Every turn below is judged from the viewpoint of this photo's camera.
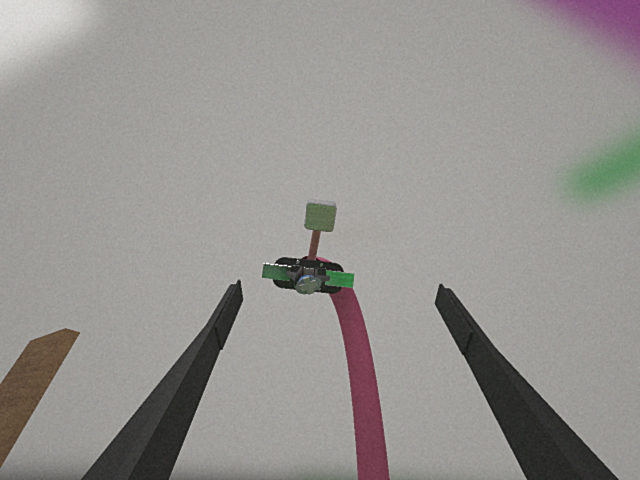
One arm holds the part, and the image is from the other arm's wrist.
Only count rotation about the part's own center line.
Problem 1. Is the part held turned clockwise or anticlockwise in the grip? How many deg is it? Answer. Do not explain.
Anticlockwise, 25.0 degrees
